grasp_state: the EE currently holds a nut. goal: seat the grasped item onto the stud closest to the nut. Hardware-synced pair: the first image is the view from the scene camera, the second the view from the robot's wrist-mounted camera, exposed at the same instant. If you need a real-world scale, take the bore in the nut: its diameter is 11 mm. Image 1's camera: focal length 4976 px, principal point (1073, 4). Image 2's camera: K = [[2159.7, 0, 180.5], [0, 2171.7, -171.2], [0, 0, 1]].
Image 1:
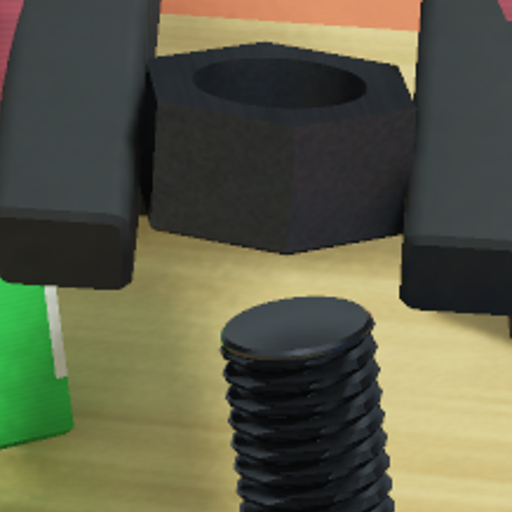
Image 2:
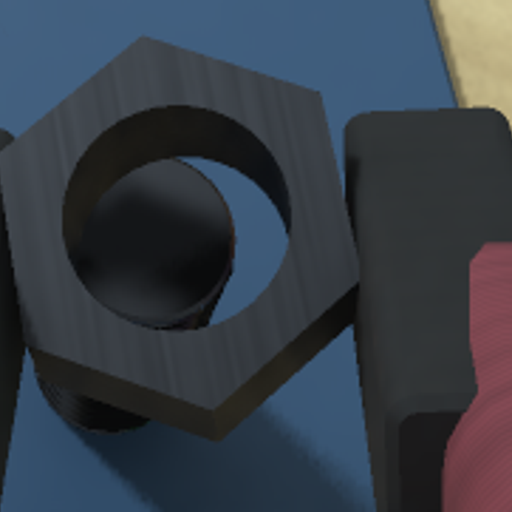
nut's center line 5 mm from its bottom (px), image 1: (276, 135)
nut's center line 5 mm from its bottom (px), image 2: (179, 235)
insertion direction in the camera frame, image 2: [-0.12, 0.48, 0.87]
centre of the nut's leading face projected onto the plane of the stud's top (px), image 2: (169, 298)
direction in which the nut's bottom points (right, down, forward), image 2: [0.04, 0.43, 0.90]
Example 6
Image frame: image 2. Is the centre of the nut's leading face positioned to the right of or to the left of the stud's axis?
right
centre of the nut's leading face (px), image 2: (183, 261)
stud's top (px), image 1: (296, 323)
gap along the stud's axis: 6 mm
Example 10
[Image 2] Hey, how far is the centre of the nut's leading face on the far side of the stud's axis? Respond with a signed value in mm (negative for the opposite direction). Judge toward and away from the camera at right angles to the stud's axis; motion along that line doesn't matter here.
-3
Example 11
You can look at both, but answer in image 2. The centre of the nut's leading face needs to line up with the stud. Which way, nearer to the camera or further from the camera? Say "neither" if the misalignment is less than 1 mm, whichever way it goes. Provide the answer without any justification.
further
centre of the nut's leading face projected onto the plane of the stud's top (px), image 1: (282, 304)
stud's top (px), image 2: (149, 235)
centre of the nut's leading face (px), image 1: (271, 210)
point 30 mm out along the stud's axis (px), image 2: (223, 10)
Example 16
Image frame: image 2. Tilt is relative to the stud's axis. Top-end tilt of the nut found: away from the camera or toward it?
The top end is tilted 5.9° toward the camera.
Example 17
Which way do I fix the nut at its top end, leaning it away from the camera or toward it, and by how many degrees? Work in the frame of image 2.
Away from the camera, 5.9°
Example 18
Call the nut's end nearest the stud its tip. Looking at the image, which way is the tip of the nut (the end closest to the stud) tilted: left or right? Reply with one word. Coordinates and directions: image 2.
right
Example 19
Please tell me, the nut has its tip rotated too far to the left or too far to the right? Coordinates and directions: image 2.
Too far to the right.
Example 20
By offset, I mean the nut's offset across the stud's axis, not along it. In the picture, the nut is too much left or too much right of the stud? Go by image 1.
Too much left
